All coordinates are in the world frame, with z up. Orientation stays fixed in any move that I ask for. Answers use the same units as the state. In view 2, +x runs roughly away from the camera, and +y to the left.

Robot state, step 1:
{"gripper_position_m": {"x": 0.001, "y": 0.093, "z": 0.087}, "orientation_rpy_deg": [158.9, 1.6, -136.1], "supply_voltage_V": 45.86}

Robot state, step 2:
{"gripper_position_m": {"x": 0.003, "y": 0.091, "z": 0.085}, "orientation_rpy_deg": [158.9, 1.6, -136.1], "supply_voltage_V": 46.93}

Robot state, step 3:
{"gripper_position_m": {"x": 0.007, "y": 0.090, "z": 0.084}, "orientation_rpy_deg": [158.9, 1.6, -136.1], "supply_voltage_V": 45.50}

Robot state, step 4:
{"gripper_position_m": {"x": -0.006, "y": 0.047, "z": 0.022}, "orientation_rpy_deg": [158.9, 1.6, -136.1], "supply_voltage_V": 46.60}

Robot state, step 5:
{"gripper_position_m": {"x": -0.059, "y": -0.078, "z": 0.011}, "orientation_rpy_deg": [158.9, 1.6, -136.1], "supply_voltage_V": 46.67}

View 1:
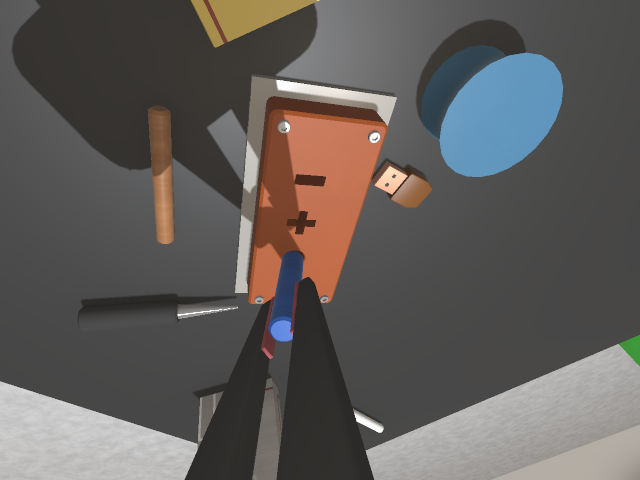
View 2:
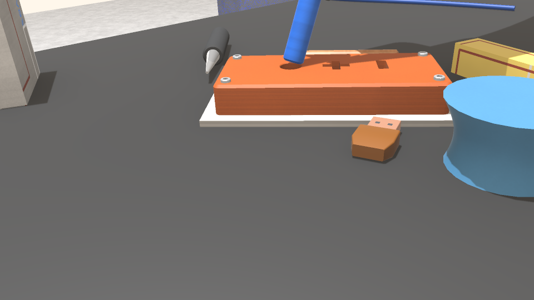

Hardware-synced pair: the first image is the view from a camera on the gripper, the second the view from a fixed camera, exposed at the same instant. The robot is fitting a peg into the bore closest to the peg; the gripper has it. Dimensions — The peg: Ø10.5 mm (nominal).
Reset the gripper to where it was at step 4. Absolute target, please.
{"x": -0.006, "y": 0.047, "z": 0.022}
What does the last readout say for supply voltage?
46.67 V
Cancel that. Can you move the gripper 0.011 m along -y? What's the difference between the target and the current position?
{"x": 0.000, "y": -0.011, "z": 0.000}
